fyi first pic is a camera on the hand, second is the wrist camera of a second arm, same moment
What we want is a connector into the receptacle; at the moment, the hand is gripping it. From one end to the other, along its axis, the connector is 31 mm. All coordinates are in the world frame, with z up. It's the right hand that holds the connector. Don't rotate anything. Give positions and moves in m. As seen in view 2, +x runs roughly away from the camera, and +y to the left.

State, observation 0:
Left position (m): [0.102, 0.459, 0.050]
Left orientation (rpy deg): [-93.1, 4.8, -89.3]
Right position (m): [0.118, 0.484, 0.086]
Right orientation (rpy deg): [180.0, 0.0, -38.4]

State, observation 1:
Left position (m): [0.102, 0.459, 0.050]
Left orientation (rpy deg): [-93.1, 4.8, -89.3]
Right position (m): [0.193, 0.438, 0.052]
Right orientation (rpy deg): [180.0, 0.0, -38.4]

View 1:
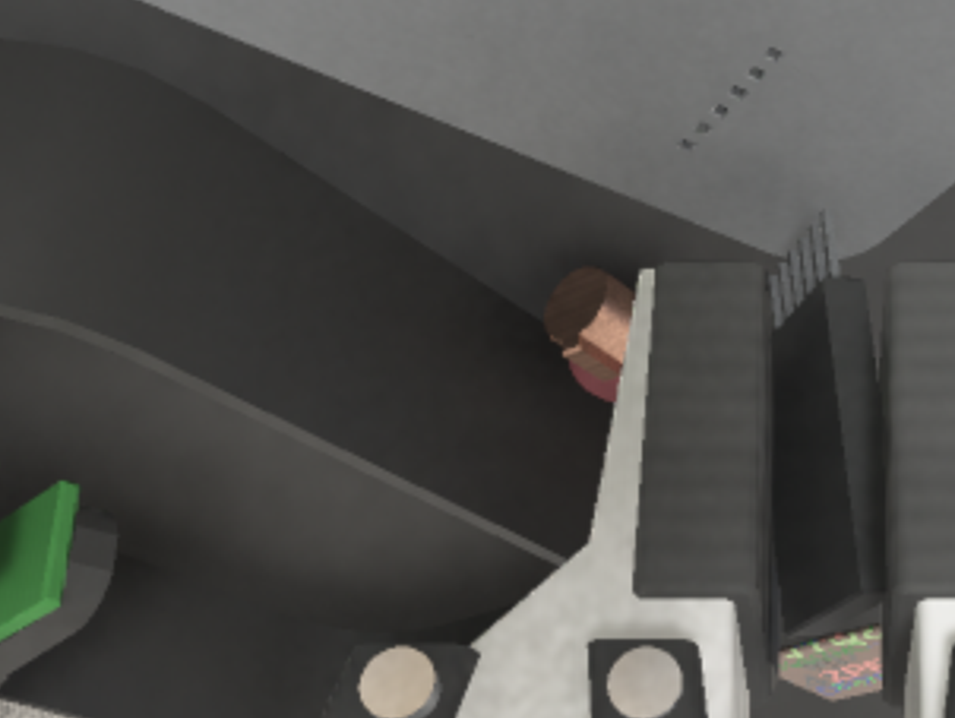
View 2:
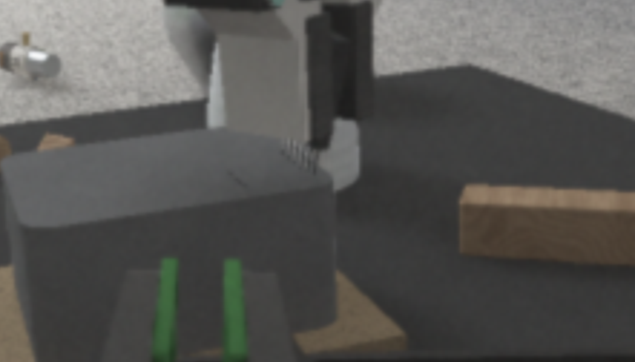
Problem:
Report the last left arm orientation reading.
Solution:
[-93.1, 4.8, -89.3]
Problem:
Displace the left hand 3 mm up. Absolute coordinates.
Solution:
[0.102, 0.459, 0.053]
